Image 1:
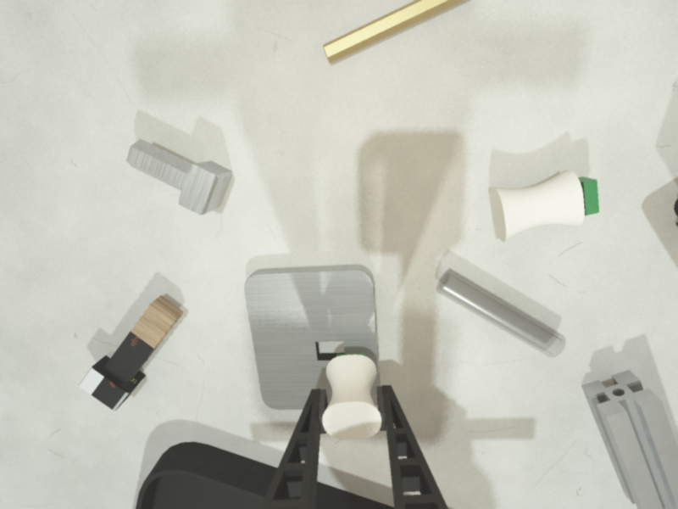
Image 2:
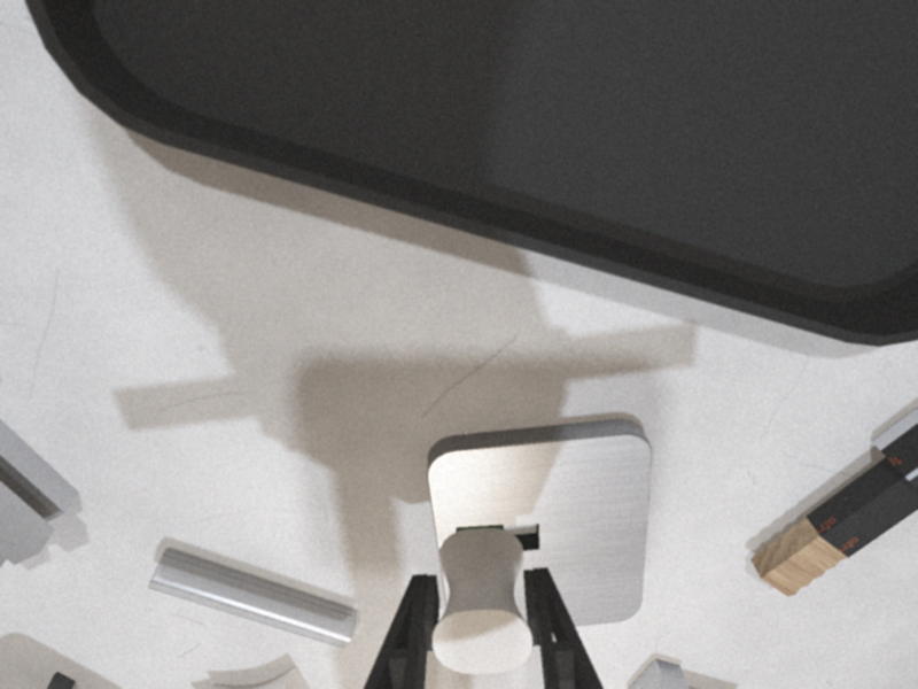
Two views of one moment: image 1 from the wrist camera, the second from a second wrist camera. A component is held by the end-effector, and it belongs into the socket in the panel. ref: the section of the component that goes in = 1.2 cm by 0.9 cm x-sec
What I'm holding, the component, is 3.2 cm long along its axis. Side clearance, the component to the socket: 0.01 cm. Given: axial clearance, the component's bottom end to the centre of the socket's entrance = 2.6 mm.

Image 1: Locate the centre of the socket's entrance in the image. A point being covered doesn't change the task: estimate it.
(330, 351)

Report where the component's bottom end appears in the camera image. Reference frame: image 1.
(351, 361)

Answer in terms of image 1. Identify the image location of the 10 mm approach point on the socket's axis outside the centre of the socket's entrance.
(327, 364)

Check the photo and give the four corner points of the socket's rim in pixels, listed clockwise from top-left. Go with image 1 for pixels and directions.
(315, 341), (343, 341), (345, 360), (317, 360)

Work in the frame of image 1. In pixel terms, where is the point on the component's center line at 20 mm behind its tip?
(351, 395)

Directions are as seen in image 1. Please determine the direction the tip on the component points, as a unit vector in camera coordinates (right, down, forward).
[0.02, -0.39, 0.92]

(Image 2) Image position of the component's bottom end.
(481, 539)

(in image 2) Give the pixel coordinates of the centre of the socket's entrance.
(516, 539)

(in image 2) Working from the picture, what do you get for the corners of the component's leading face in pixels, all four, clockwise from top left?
(457, 526), (502, 524), (504, 551), (460, 553)

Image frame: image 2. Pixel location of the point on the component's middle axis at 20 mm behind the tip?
(481, 598)

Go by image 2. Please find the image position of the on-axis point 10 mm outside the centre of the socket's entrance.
(521, 569)

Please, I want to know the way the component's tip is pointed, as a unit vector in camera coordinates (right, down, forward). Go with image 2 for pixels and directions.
[0.02, -0.39, 0.92]

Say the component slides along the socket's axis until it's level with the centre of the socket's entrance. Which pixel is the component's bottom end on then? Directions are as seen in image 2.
(480, 531)

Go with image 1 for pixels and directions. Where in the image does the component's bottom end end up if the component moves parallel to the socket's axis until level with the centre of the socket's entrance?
(351, 358)

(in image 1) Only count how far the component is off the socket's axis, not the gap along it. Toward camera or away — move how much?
1.7 mm toward the camera.

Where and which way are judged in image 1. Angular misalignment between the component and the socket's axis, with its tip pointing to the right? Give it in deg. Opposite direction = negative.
-5

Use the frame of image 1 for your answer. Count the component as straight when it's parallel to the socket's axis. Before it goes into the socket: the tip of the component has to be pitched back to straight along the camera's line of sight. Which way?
Away from the lens

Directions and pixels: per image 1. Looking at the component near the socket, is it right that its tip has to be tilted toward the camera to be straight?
No

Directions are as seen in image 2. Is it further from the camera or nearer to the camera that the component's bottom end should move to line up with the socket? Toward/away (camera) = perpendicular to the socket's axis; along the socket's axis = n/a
Further

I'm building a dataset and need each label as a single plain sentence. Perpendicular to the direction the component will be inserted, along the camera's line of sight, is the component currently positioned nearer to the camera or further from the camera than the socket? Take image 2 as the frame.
It is positioned nearer to the camera.
